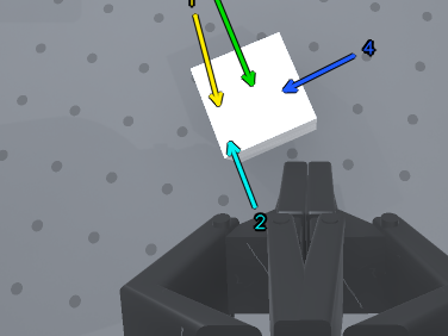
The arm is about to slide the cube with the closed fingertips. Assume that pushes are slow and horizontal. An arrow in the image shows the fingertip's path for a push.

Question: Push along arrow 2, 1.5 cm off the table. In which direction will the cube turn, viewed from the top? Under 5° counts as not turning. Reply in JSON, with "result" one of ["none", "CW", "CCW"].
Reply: {"result": "CW"}
